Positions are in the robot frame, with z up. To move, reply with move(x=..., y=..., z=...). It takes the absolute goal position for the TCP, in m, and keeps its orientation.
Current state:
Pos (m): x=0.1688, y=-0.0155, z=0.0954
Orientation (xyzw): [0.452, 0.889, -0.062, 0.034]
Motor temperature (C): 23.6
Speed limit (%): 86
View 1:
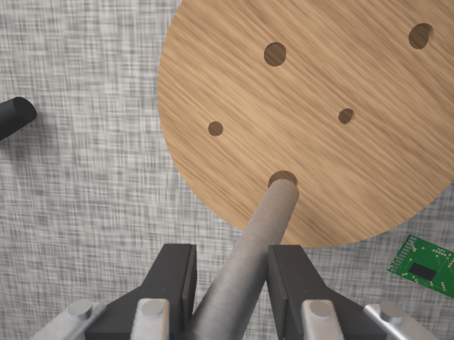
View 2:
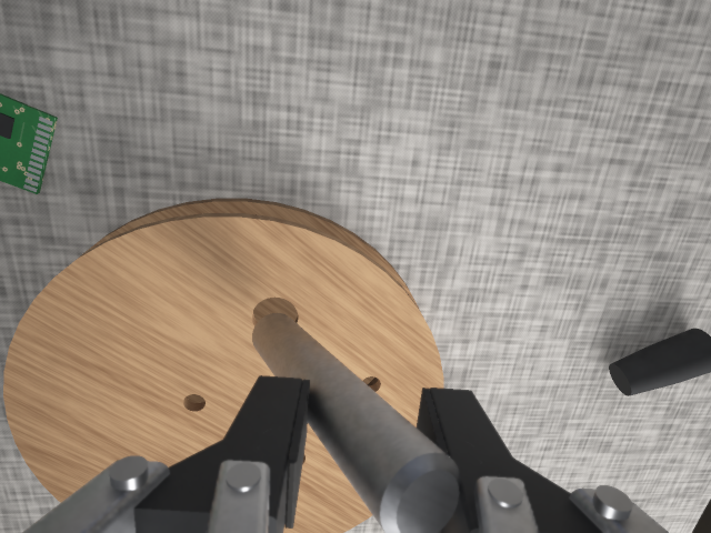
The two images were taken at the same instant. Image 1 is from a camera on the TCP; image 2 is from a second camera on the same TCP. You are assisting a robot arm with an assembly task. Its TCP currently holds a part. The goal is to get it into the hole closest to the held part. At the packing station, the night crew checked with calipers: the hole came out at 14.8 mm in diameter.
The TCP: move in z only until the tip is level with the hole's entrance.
move(x=0.1688, y=-0.0155, z=0.0856)
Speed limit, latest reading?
86%
